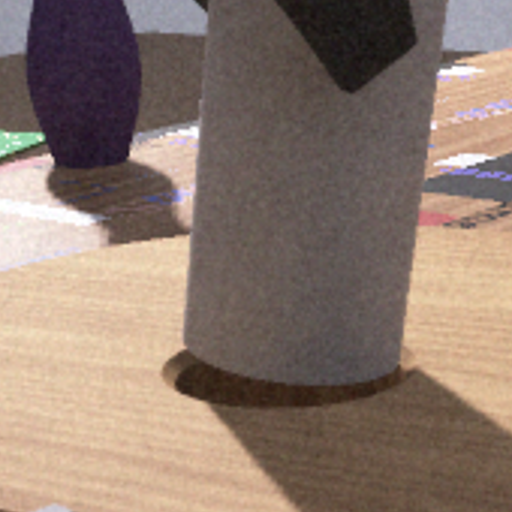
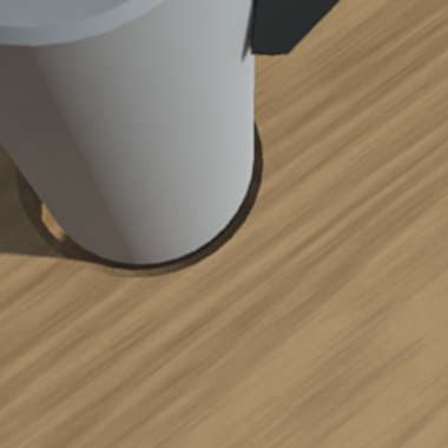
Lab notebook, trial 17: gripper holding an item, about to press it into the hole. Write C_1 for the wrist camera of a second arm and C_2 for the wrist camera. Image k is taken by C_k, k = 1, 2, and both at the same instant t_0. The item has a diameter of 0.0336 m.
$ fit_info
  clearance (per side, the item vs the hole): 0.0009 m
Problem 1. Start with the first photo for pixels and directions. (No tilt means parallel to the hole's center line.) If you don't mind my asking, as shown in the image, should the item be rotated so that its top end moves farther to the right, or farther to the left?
Its top end should move 8° farther to the left.
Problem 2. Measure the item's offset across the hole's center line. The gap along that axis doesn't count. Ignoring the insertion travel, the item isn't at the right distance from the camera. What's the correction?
Bring it closer to the camera.
